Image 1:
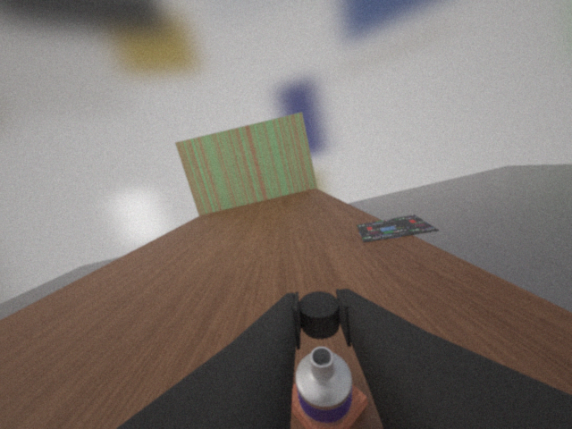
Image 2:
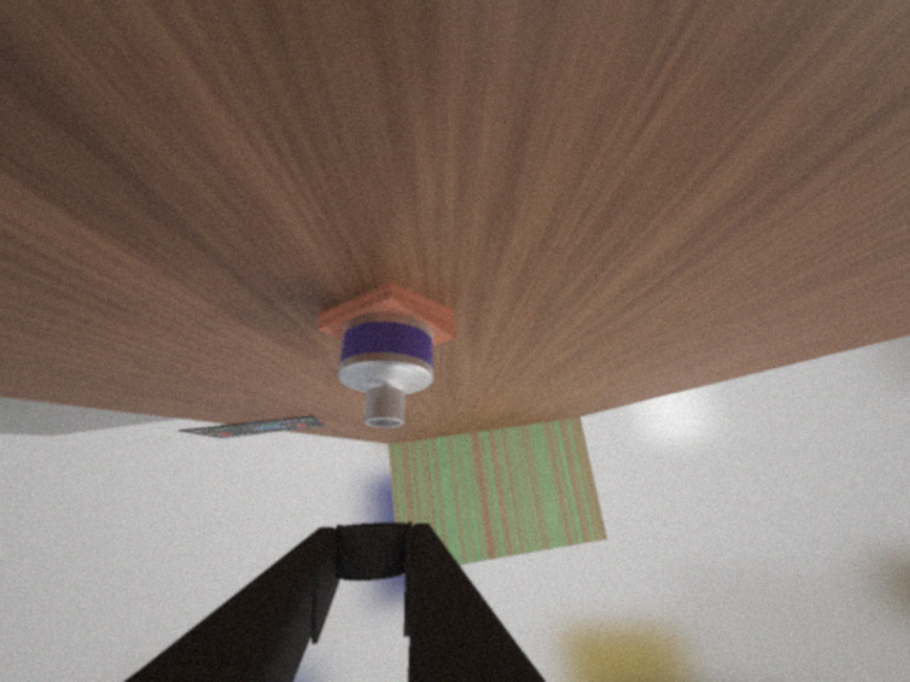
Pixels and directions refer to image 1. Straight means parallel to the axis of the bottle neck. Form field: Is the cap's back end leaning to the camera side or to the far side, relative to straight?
The back end leans 3.2° to the far side.
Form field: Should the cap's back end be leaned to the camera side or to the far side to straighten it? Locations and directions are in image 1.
The back end should be leaned 3.2° to the camera side.
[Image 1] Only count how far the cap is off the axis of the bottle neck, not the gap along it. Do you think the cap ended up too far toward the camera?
Yes
